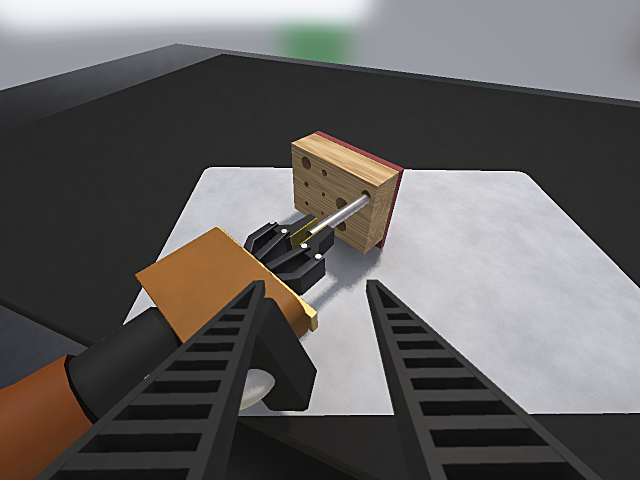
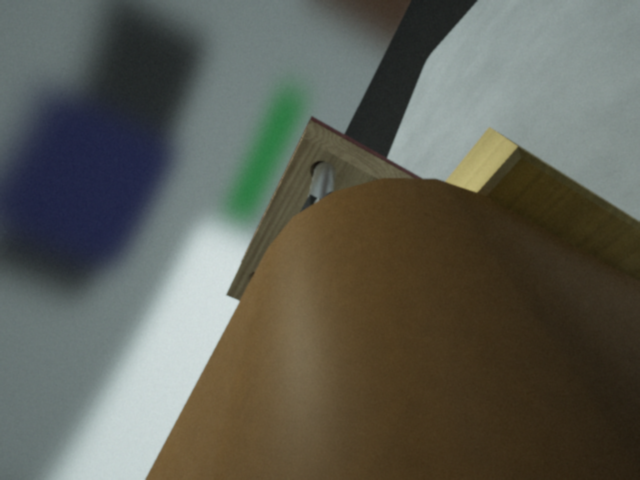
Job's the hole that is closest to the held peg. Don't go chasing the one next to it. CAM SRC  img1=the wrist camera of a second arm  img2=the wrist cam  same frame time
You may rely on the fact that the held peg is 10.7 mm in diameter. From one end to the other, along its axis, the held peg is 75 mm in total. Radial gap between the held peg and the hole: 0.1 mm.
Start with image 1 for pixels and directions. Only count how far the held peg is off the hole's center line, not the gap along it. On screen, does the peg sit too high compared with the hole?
No
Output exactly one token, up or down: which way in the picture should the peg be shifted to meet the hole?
up
